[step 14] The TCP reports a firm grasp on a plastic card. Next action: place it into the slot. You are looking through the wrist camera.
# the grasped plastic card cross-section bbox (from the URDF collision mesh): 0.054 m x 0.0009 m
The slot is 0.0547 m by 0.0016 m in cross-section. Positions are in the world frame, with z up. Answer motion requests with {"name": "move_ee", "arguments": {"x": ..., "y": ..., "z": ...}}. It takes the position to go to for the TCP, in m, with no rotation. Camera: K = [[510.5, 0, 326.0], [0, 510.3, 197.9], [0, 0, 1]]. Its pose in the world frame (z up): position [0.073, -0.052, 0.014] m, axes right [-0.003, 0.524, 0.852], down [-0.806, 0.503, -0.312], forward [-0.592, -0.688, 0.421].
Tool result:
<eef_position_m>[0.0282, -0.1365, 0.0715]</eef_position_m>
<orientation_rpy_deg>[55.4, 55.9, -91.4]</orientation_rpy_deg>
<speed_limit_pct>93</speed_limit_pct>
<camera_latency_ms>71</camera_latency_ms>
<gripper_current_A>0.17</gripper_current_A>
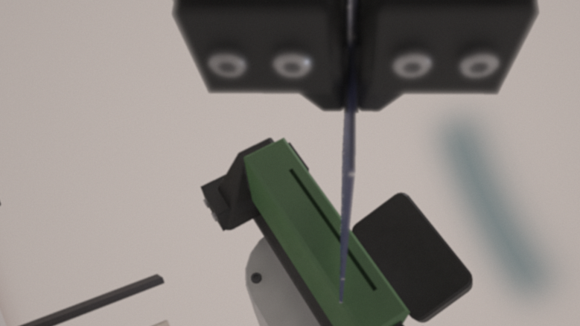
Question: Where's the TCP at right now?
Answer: [0.0282, -0.1365, 0.0715]
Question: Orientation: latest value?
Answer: [55.4, 55.9, -91.4]
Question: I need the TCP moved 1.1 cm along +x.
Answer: {"name": "move_ee", "arguments": {"x": 0.0392, "y": -0.1365, "z": 0.0715}}
